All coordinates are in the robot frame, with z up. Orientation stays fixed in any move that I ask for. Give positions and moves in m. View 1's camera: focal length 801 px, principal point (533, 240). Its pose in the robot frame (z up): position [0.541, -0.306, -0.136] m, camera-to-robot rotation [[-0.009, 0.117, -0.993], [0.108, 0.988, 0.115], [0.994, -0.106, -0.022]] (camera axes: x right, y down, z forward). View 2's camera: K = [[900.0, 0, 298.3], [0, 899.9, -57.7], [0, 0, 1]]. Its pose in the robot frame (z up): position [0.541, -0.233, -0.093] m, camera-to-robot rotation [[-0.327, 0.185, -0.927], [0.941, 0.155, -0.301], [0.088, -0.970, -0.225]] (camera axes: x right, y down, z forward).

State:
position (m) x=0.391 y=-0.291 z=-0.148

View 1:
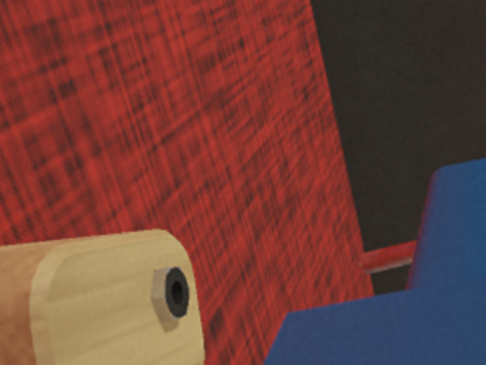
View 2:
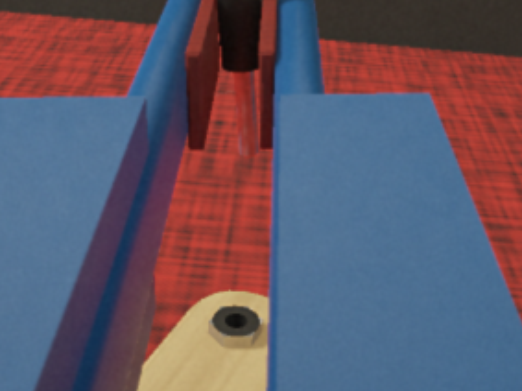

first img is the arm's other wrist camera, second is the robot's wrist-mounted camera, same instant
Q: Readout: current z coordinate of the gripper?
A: -0.148
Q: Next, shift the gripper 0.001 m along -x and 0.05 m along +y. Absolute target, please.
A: x=0.390 y=-0.241 z=-0.148
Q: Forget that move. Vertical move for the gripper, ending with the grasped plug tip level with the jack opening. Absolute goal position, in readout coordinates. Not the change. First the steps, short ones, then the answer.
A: Now at x=0.391 y=-0.291 z=-0.148
Move by x=0.000 y=0.000 z=-0.034
x: 0.391 + 0.000 = 0.391
y: -0.291 + 0.000 = -0.291
z: -0.148 - 0.034 = -0.182
Answer: x=0.391 y=-0.291 z=-0.182
